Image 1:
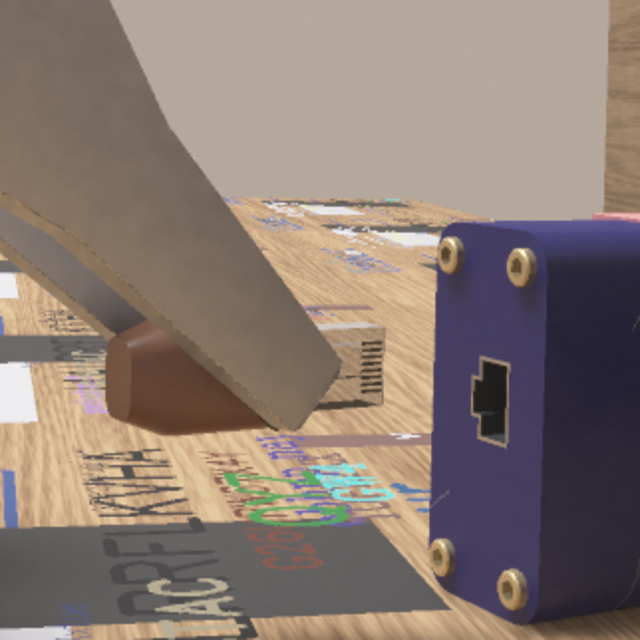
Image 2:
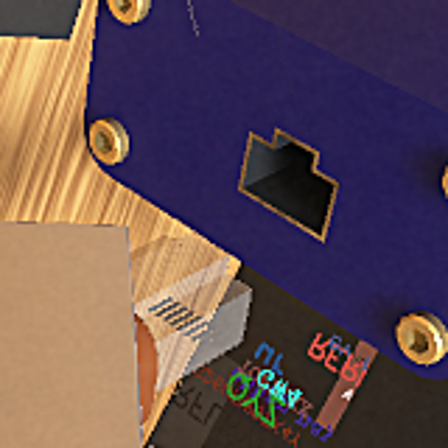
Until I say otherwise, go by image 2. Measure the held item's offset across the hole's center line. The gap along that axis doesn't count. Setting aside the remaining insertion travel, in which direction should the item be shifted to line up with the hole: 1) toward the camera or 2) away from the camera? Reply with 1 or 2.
2
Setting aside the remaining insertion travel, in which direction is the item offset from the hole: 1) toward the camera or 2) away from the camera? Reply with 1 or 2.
1
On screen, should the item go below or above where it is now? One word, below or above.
above
